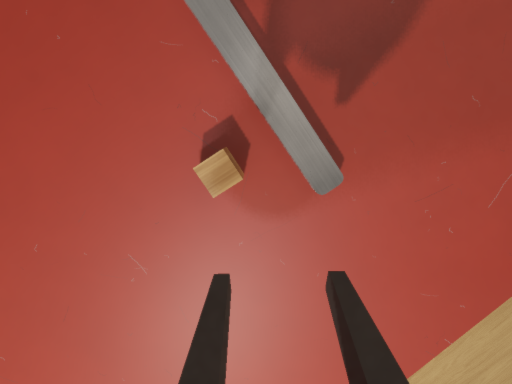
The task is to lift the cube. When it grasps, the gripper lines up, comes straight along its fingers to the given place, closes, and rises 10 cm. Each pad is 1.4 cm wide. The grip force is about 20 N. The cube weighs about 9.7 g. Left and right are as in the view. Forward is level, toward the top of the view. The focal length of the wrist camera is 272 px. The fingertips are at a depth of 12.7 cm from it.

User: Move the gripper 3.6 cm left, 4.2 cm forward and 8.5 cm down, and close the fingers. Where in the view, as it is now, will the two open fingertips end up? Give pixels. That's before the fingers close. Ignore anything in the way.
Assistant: [190, 167] and [250, 166]

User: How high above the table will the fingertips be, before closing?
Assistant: 1.3 cm

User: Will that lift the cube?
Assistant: Yes
